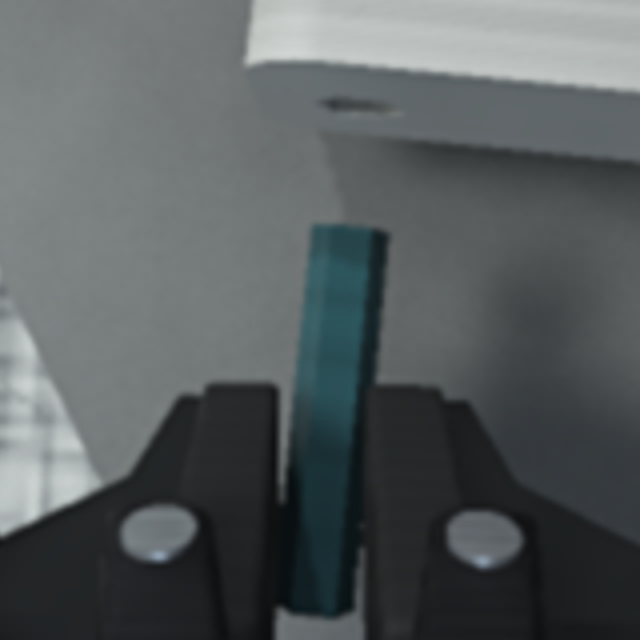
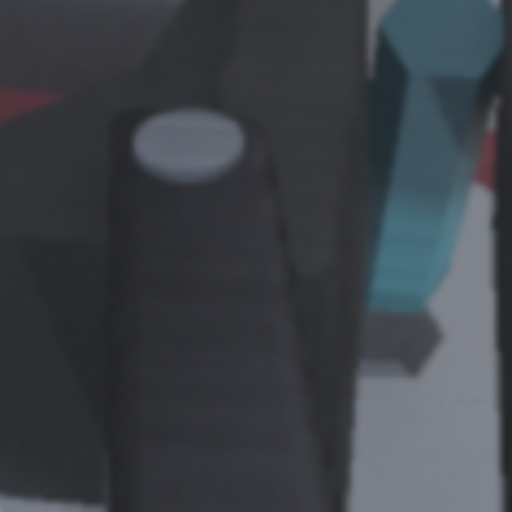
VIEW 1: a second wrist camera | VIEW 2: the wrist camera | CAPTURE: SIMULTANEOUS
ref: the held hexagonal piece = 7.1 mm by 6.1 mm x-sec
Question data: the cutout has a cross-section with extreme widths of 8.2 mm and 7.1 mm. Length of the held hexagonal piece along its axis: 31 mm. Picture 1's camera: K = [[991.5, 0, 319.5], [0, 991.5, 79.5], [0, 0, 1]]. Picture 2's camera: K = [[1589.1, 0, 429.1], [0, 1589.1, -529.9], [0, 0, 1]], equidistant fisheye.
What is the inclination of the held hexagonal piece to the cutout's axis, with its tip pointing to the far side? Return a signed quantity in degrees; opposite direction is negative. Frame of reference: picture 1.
0
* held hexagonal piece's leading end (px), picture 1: (350,228)
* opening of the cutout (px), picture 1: (358,108)
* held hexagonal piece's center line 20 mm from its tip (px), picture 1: (327,463)
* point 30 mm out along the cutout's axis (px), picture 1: (326,450)
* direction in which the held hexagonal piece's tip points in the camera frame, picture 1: [0.11, -0.97, 0.22]
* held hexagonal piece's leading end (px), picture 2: (395,271)
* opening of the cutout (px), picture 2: (388,331)
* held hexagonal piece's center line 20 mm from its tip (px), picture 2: (424,130)
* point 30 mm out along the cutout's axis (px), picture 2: (425,137)
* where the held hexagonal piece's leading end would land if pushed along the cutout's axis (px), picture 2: (384,331)
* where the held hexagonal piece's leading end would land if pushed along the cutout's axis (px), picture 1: (362,108)
